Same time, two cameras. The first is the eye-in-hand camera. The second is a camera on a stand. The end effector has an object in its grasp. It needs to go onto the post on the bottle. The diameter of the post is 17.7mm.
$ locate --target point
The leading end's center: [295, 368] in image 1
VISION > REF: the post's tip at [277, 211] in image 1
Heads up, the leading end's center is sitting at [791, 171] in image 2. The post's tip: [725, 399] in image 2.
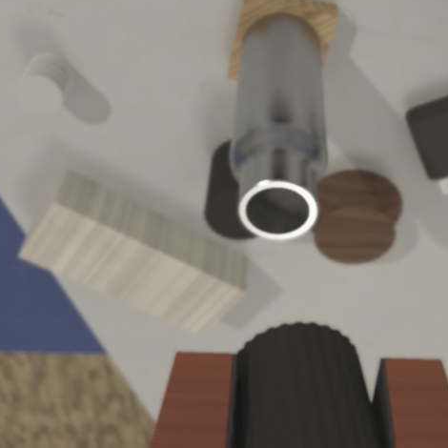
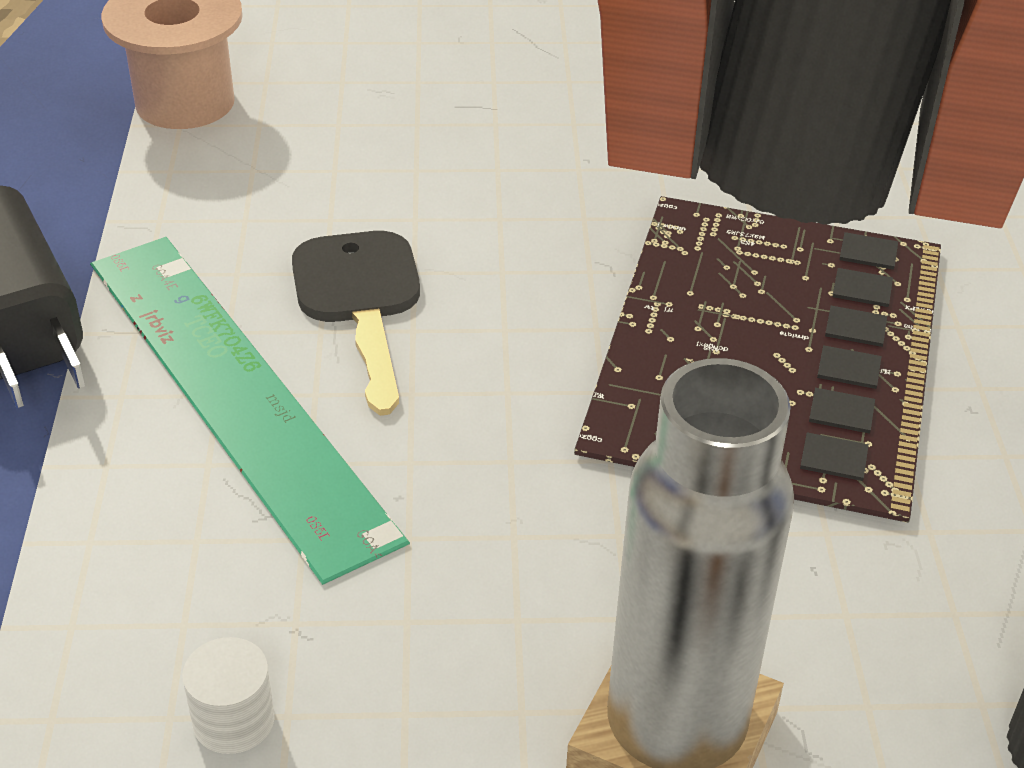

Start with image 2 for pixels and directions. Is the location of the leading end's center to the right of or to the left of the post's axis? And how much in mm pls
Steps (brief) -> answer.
Leading end at [791, 171], post at [725, 399]
Gap along the axis ≈ 39.9 mm
Pushed straight on, it lands at [750, 413]
Its miss has a component of 27.1 px right
Scale that way ≈ 7.4 px/mm
Offset = 27.1 / 7.4 = 3.7 mm
Answer: Right, 3.7 mm

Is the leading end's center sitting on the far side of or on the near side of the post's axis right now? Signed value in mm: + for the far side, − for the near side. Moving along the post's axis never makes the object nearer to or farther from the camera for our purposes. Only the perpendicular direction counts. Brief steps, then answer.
Image 2: leading end at [791, 171], post at [725, 399]
Image 1: leading end at [295, 368], post at [277, 211]
Let g be the gap along the axis, d the offset away from image 2's camera, and s the offset to the right in image 2
s ≈ 3.7 mm
In image 2 it looks 27.9 mm out along the axis: 0.73 g + 0.68 d - 0.01 s = 27.9
In image 1 it looks 28.2 mm out along the axis: 0.67 g - 0.74 d - 0.02 s = 28.2
Solving: g = 40.1 mm, d = -1.9 mm
Answer: -1.9

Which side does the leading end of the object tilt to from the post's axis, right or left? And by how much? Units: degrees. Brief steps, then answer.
Leading end at [791, 171]
20 mm back along its center line: [839, 15]
If it were straight, that would be at [817, 21]
The difference has a component of 21.0 px right
At about 9.17 px/mm, that's 21.0 / 9.17 = 2.3 mm
Its back end leans asin(2.3 / 20) = 7° that way, so its leading end points left
Answer: Left, 7°

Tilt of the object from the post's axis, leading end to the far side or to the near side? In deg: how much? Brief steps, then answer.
If it were straight, the object would be seen about 56° from end-on
It's seen about 63° from end-on
Its back end leans 63 - 56 = 7° to the far side, so its leading end points to the near side
Answer: Near side, 7°

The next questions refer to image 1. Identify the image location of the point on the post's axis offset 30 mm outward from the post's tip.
[275, 318]

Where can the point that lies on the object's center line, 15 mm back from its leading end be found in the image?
[306, 439]

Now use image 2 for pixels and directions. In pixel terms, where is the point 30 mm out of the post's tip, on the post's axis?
[752, 224]

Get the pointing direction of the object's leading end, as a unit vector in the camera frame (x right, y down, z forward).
[-0.16, 0.78, 0.60]

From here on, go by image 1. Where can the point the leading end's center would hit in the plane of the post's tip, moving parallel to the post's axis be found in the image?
[294, 217]

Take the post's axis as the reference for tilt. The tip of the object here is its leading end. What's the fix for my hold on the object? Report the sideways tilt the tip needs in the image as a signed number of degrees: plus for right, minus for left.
7°
